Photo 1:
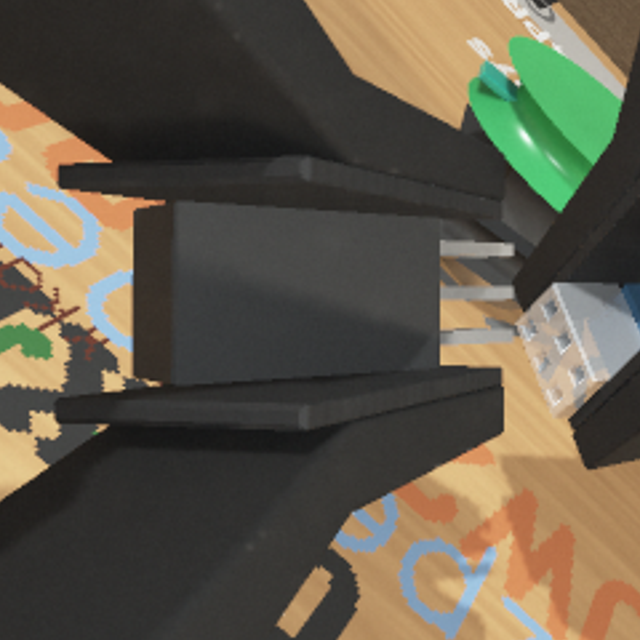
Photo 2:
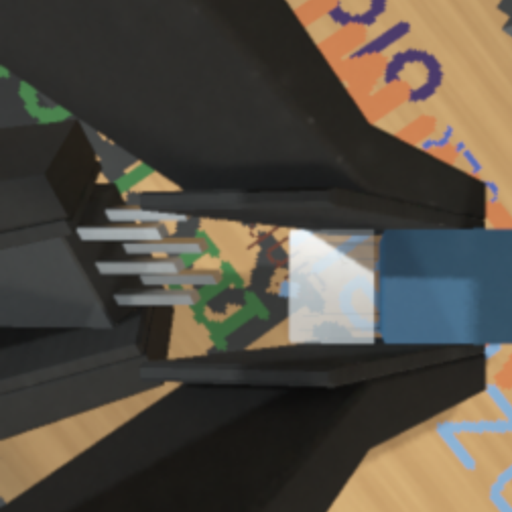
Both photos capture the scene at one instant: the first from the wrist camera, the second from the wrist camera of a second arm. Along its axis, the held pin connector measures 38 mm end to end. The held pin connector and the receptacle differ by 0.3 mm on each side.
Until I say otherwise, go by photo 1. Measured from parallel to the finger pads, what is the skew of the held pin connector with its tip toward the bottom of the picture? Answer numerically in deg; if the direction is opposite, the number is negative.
0
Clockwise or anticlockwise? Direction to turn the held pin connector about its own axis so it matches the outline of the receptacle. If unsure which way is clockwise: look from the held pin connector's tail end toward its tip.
anticlockwise
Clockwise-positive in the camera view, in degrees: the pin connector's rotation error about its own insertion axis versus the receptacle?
33°
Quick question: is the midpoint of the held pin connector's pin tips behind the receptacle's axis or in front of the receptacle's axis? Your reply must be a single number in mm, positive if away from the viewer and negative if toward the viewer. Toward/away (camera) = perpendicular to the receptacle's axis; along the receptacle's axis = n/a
-4.1
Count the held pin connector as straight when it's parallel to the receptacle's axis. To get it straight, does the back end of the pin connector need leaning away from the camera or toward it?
Toward the camera
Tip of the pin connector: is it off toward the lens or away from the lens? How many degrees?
Toward the lens, 2°
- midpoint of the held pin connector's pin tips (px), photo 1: (496, 292)
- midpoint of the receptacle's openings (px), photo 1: (551, 350)
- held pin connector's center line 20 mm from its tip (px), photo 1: (338, 292)
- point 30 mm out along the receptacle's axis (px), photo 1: (339, 360)
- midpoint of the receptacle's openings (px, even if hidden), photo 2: (308, 286)
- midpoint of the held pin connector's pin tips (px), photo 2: (191, 255)
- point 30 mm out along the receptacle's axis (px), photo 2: (112, 286)
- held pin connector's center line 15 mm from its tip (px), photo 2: (89, 255)
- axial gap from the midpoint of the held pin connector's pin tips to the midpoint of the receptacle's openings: 12.0 mm
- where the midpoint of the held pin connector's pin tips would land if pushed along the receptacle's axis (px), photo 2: (277, 254)
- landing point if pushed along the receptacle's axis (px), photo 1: (571, 293)
